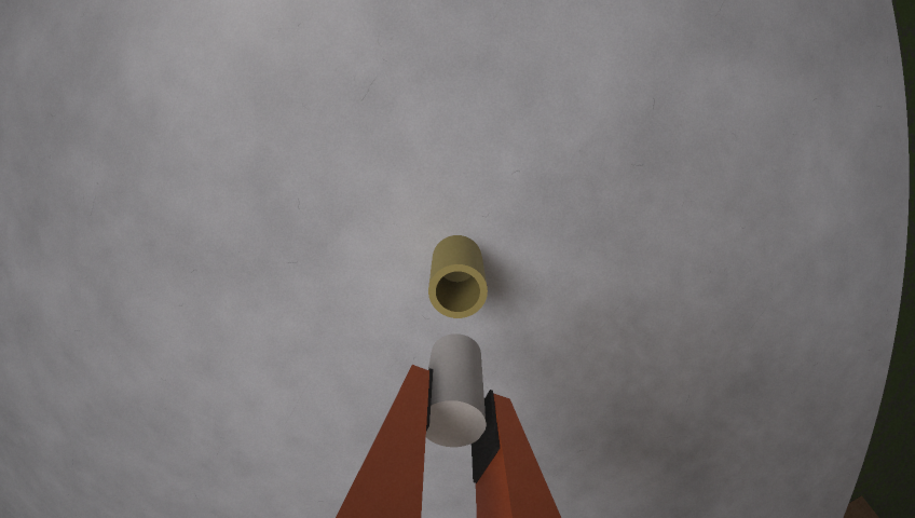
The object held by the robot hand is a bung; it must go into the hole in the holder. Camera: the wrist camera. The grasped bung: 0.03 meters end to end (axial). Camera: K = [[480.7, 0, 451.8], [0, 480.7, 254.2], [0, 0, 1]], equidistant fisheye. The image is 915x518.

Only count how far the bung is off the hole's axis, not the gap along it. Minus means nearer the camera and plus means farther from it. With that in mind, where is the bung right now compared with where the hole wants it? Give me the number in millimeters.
+2.1 mm
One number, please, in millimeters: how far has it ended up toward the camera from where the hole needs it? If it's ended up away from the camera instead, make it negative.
-2.1 mm
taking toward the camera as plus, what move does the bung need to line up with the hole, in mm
+2.1 mm
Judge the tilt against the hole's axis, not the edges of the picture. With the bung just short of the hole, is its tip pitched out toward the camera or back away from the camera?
Out toward the camera
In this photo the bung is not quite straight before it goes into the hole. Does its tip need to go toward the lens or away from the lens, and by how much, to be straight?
Away from the lens, 6°
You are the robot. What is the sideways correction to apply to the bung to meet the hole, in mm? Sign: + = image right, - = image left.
+0.9 mm
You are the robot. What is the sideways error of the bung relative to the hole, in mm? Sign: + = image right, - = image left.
-0.9 mm
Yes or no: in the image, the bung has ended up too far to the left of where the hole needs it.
Yes
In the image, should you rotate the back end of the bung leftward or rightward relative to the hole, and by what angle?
Rightward, 2°
